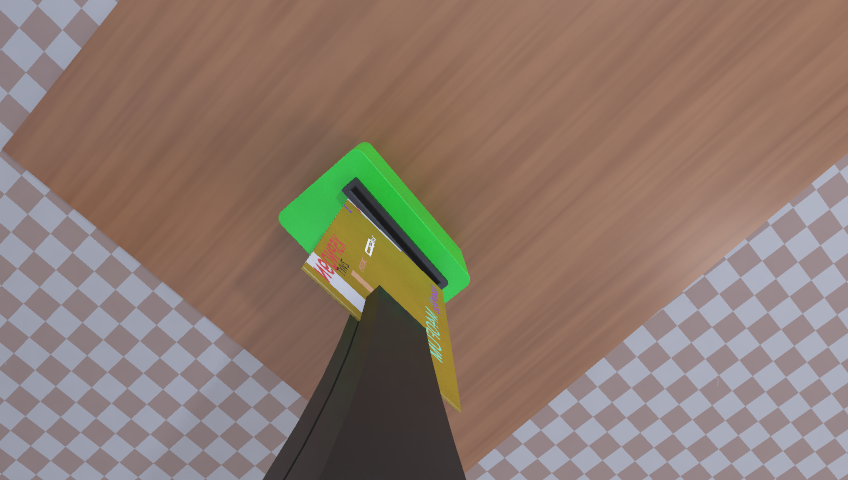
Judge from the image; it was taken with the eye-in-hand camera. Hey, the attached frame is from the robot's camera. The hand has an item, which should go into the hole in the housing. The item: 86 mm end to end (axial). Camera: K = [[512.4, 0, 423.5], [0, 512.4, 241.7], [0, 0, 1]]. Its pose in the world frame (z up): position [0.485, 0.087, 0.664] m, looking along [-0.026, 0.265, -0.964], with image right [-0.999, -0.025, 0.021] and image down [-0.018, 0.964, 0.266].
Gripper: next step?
Turn the item 4.1 degrees clockwise, as seen from its back end. Then slide it straight in.
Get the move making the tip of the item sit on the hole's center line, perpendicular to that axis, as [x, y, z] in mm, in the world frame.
[0.2, -0.2, 0.0]
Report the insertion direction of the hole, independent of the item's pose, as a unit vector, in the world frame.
[0.00, 0.00, -1.00]
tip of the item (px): [395, 246]
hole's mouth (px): [396, 238]
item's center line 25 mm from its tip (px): [393, 265]
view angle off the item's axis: 16.0 degrees
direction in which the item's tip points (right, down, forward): [-0.02, -0.27, 0.96]
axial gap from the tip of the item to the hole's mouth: 11.7 mm
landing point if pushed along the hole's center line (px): [396, 238]
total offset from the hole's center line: 0.3 mm
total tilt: 0.0 degrees
